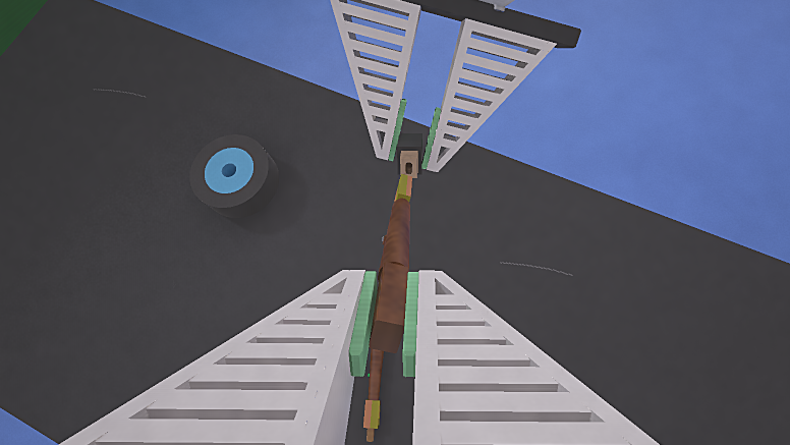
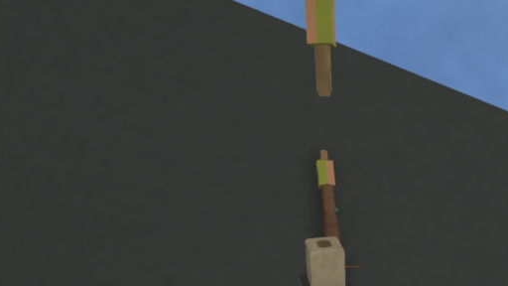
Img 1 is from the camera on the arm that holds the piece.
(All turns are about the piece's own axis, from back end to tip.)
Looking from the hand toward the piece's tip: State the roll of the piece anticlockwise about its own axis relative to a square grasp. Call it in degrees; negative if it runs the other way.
-14.6
